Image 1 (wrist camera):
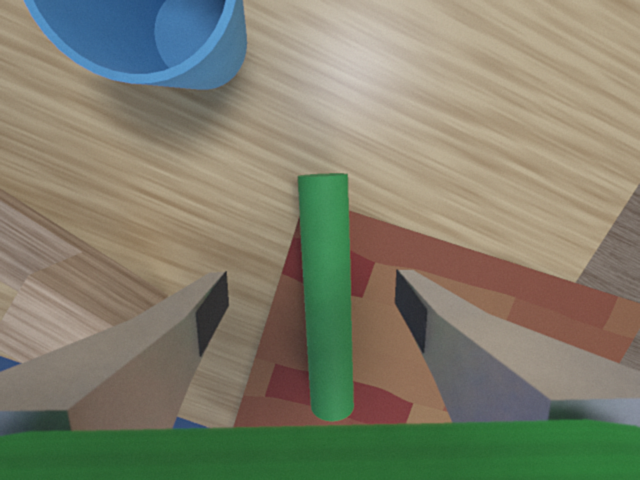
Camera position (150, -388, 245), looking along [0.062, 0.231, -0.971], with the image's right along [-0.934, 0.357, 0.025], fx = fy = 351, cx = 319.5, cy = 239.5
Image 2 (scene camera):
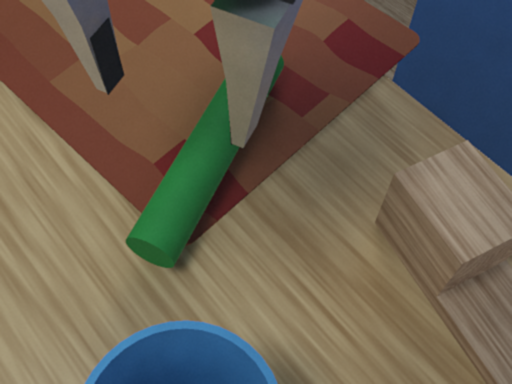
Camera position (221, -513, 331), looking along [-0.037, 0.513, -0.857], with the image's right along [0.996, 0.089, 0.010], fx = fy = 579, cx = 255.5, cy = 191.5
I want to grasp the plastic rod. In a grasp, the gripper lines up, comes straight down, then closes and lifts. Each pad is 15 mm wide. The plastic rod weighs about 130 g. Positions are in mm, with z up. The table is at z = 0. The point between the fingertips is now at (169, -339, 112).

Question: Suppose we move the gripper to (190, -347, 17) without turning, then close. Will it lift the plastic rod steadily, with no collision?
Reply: No
